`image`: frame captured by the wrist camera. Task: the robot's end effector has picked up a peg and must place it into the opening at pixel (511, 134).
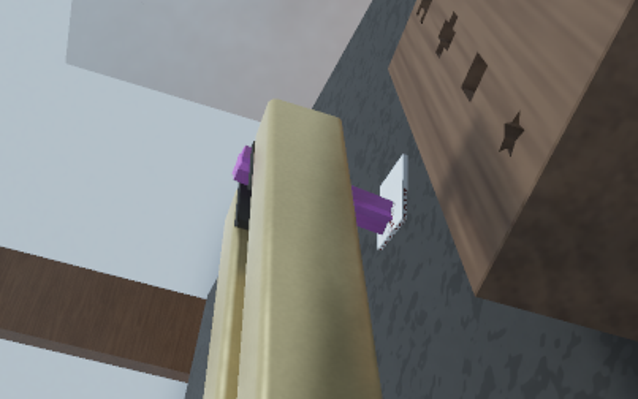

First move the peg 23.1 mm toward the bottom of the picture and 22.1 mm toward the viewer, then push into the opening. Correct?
No. That move goes the wrong way. Tilt the peg's rear end 4.5° toward the bottom of the picture, pivoting on its leading end. Roll it 2.4° anticlockwise, as seen from its rear end. Shift the peg 23.1 mm toward the top of the picture and 22.1 mm toward the viewer. Then guide it straight in.
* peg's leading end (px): (386, 218)
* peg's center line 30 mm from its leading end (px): (256, 169)
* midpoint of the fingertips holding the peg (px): (281, 171)
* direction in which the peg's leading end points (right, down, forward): [0.91, 0.36, 0.20]
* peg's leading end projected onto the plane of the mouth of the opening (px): (436, 232)
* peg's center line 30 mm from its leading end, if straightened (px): (251, 179)
